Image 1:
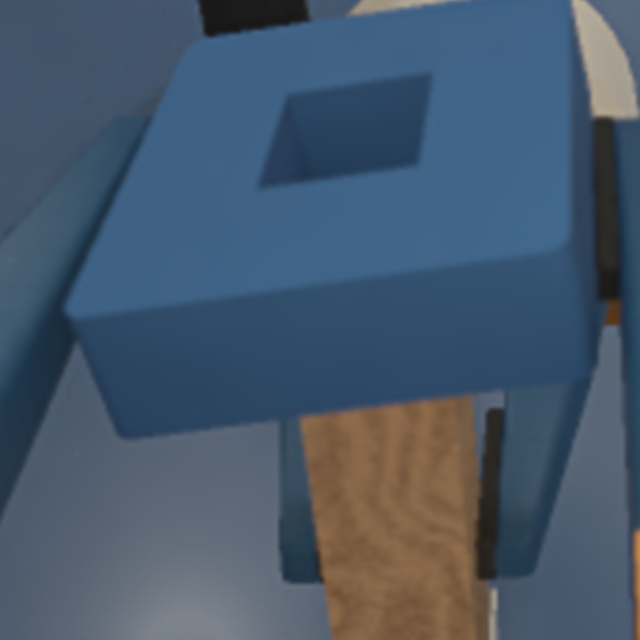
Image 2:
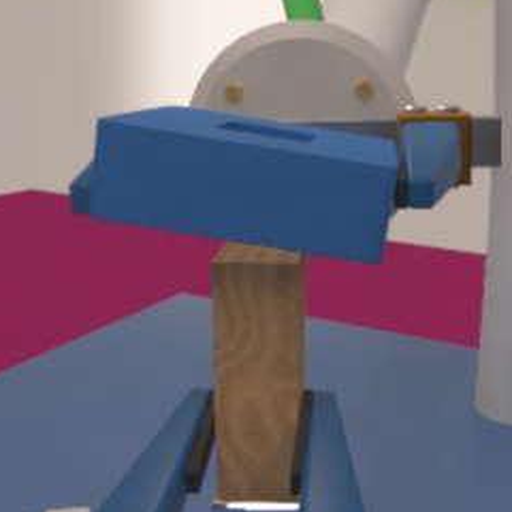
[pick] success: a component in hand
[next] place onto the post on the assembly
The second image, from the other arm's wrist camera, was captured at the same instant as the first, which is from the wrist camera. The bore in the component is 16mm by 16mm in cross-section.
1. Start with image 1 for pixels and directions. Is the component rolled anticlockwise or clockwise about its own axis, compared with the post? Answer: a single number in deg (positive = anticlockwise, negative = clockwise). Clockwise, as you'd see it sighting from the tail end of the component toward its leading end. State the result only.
-1
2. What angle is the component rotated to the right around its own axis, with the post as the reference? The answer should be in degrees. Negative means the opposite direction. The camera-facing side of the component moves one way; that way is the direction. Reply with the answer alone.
-1
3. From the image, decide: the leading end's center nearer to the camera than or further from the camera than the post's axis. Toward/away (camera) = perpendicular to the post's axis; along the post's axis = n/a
further
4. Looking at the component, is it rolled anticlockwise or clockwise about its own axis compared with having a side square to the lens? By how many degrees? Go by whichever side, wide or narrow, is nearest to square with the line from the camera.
clockwise, 18 deg
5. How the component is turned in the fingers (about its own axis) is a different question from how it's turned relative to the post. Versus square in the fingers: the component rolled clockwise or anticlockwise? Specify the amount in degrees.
0 deg
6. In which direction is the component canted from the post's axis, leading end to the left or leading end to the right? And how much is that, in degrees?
right, 8 deg
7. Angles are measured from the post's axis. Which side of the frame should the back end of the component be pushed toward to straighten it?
Right
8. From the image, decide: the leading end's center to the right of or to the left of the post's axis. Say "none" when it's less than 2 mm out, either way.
none
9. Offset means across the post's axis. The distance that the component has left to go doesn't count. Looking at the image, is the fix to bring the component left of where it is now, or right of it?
The fix is to bring it left.
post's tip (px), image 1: [385, 346]
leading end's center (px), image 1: [382, 243]
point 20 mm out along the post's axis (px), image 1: [368, 189]
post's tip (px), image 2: [260, 252]
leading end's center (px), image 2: [256, 214]
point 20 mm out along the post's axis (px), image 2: [259, 146]
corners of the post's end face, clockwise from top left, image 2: [227, 242], [305, 243], [297, 263], [211, 262]
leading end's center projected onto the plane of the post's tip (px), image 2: [257, 260]
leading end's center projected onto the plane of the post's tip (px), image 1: [389, 306]
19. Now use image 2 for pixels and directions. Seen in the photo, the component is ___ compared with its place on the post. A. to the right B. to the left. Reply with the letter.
B
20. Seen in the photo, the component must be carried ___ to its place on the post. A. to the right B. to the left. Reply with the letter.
A
